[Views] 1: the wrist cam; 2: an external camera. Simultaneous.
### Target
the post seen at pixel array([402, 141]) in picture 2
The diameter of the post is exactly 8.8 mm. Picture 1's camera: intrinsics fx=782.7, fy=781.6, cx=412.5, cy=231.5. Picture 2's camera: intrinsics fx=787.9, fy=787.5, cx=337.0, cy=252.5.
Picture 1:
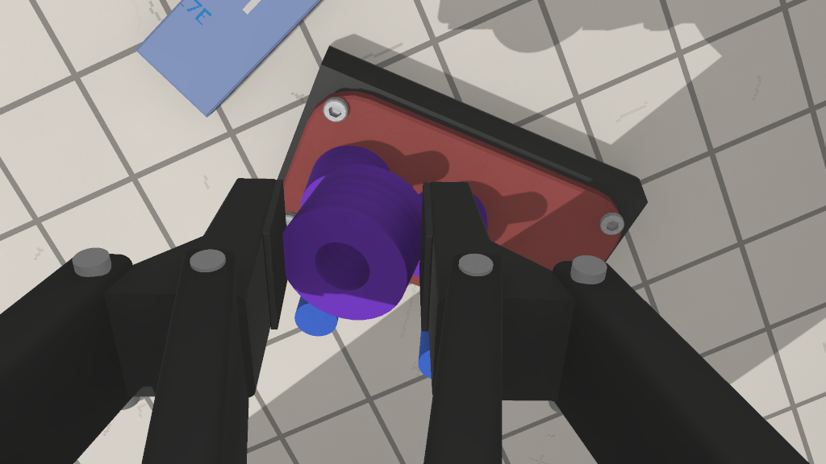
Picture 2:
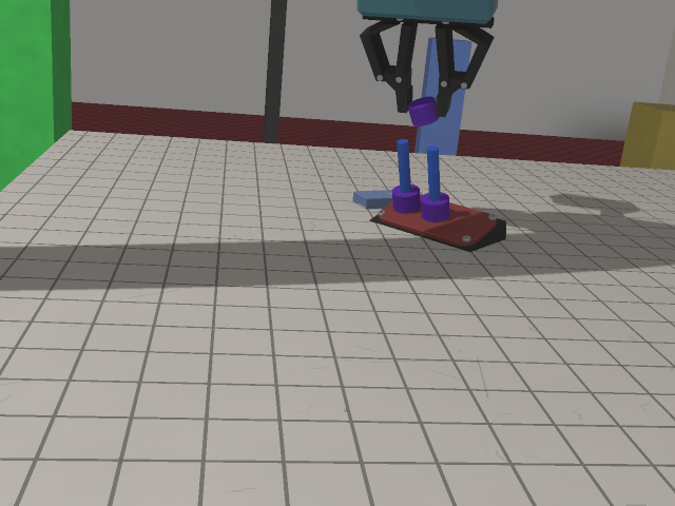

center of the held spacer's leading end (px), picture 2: [426, 120]
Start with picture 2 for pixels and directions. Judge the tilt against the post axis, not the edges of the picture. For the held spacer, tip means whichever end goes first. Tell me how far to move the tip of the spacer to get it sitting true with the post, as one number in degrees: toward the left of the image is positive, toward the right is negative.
12°
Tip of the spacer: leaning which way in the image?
Right
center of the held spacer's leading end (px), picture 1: [370, 218]
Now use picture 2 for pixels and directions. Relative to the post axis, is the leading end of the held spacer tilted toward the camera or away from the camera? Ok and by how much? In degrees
toward, 2 degrees
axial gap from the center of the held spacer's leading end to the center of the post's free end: 5.5 mm
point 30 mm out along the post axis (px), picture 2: [400, 104]
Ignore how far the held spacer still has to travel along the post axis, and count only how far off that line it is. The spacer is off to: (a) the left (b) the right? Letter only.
b
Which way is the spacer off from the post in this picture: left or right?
right
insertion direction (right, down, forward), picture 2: [0.10, 0.85, 0.52]
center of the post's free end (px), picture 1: [315, 319]
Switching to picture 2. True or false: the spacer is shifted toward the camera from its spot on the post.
False
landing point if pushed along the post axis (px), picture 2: [426, 126]
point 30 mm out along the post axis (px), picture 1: [286, 430]
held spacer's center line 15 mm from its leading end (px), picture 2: [421, 102]
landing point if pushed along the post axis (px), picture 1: [374, 202]
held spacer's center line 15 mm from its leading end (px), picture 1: [342, 266]
